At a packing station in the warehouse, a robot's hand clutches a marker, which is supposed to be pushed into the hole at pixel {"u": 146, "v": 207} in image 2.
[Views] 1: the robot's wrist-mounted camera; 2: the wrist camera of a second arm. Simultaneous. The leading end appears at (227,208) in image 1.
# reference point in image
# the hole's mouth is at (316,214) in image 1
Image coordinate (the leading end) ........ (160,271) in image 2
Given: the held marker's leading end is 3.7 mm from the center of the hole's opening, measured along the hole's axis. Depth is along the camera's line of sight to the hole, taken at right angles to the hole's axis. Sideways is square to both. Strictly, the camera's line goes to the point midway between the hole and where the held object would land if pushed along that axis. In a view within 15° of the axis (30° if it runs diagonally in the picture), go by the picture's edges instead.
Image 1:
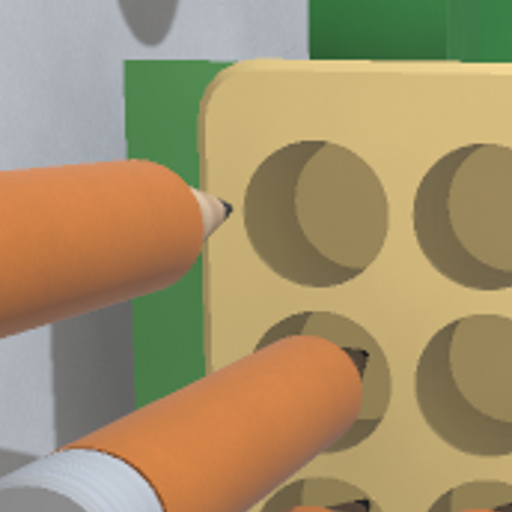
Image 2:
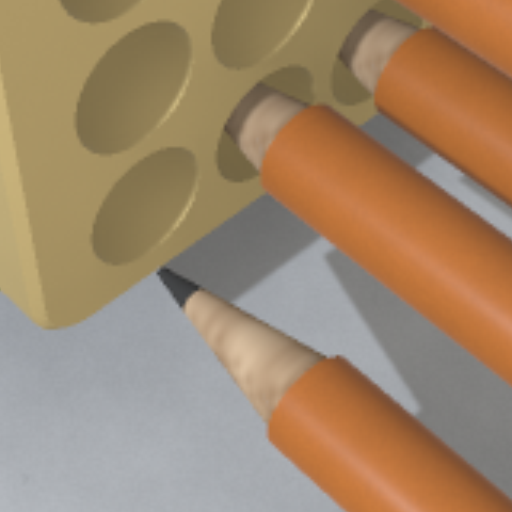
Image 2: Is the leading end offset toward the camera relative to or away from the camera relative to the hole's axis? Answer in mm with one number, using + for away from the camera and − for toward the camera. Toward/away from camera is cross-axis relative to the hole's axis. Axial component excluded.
11.6

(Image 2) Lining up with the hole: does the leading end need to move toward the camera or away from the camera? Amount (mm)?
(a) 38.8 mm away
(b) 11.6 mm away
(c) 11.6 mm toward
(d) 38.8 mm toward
c

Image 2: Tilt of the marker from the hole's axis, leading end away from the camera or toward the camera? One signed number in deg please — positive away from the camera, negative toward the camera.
0

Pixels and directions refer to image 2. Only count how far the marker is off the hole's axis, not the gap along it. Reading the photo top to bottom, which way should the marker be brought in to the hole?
Toward the top

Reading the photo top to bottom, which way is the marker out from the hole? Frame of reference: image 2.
Toward the bottom
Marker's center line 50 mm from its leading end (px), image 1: (100,233)
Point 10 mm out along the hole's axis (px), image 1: (298,219)
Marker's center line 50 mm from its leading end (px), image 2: (362,448)
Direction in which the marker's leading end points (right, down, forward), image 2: [-0.65, -0.58, 0.49]
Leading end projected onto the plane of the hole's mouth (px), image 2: (147,259)
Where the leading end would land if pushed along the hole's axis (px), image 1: (235,207)
